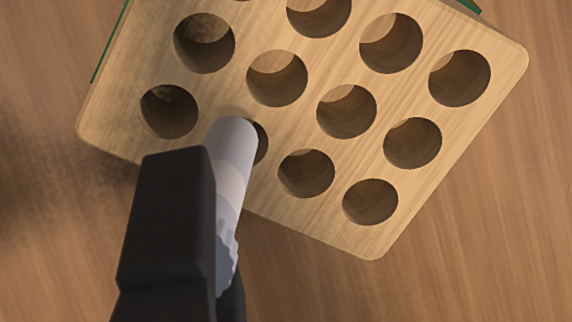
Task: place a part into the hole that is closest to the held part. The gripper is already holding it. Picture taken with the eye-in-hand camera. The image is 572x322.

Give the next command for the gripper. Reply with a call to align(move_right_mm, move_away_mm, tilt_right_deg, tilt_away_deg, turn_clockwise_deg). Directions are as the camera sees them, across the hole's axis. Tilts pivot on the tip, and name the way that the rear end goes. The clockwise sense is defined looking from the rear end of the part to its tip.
align(1.7, 7.2, 9, 6, 0)
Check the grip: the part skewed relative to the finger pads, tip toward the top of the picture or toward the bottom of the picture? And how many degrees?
7 degrees down
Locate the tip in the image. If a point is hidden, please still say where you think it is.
(232, 138)
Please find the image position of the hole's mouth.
(238, 144)
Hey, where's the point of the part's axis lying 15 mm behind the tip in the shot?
(224, 159)
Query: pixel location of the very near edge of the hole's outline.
(236, 117)
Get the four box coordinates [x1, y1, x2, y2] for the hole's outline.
[209, 117, 268, 169]
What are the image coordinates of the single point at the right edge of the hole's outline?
(268, 141)
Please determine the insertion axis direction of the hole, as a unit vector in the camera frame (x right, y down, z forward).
[-0.01, -0.44, 0.90]
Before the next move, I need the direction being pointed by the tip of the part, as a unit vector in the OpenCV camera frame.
[0.16, -0.35, 0.92]
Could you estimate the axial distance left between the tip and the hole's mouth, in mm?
10
